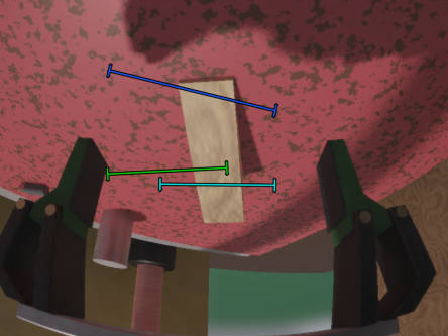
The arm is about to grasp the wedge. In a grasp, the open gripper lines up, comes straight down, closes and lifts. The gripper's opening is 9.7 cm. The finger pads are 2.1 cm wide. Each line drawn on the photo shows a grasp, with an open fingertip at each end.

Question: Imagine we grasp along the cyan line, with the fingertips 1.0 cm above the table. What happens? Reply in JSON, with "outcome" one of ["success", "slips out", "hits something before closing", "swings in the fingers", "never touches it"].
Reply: {"outcome": "success"}
